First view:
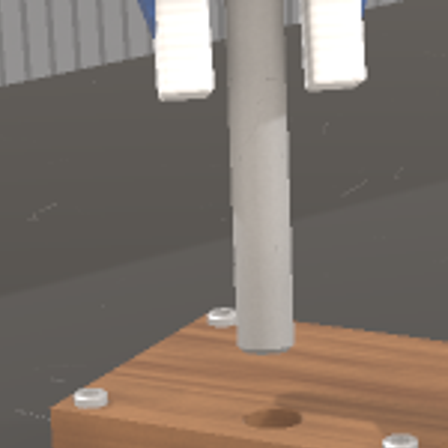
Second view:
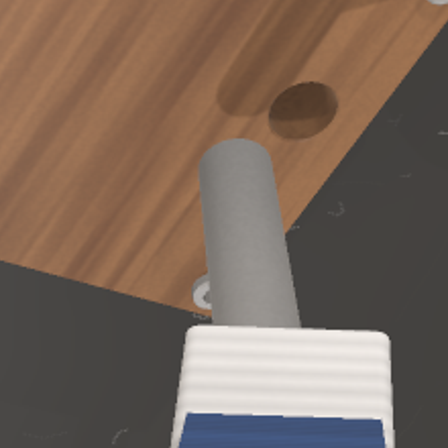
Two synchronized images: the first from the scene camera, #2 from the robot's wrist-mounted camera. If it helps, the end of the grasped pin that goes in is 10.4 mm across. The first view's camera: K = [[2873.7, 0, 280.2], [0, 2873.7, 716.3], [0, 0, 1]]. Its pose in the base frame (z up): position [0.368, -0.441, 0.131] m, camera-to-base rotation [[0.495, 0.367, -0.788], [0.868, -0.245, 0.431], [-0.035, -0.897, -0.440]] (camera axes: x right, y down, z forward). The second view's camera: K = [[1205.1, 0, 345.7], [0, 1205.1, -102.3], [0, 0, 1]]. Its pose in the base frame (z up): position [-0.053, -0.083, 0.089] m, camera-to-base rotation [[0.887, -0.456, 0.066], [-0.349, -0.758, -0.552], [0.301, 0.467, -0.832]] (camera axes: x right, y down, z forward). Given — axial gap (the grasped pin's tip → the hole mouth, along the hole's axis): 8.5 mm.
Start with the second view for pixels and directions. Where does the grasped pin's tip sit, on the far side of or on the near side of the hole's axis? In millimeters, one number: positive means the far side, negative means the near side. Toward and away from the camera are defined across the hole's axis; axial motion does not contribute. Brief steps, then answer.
The second view: leading end at (234, 162), hole at (304, 112)
The first view: leading end at (265, 350), hole at (273, 418)
Let g be the gap along the axis, d the offset away from the second view's camera, and s the offset to the right in the second view
s ≈ -12.1 mm
In the second view it looks 2.3 mm out along the axis: 0.66 g + 0.75 d + 0.04 s = 2.3
In the first view it looks 12.4 mm out along the axis: 0.94 g - 0.13 d - 0.32 s = 12.4
Solving: g = 8.5 mm, d = -3.8 mm
=> -3.8
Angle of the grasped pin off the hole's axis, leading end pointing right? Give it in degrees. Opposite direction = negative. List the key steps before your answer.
Leading end at (234, 162)
20 mm back along its center line: (248, 265)
If it were straight, that would be at (269, 264)
The difference has a component of 19.9 px left
At about 7.96 px/mm, that's 19.9 / 7.96 = 2.5 mm
Its back end leans asin(2.5 / 20) = 7° that way, so its leading end points right
=> +7
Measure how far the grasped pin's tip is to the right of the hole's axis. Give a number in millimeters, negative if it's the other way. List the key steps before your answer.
Leading end at (234, 162), hole at (304, 112)
Gap along the axis ≈ 8.5 mm
Pushed straight in, it lands at (221, 125)
Its miss has a component of 81.7 px left
Scale that way ≈ 6.77 px/mm
Offset = 81.7 / 6.77 = 12.1 mm
=> -12.1
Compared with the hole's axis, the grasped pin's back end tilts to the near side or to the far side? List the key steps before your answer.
Leading end at (234, 162)
20 mm back along its center line: (248, 265)
If it were straight, that would be at (269, 264)
The difference has a component of 6.1 px to the near side
At about 5.49 px/mm, that's 6.1 / 5.49 = 1.1 mm
Its back end leans asin(1.1 / 20) = 3° that way, so its leading end points to the far side
=> Near side
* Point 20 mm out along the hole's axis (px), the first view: (269, 311)
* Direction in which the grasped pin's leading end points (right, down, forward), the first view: [0.03, 0.95, 0.31]
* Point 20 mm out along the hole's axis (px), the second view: (343, 202)
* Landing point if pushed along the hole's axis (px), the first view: (267, 394)
